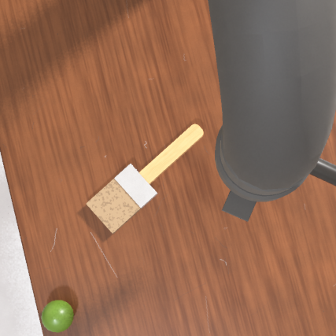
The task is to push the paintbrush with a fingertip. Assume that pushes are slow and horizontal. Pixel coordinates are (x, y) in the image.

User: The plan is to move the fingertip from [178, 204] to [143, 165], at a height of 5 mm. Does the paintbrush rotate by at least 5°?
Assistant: Yes.
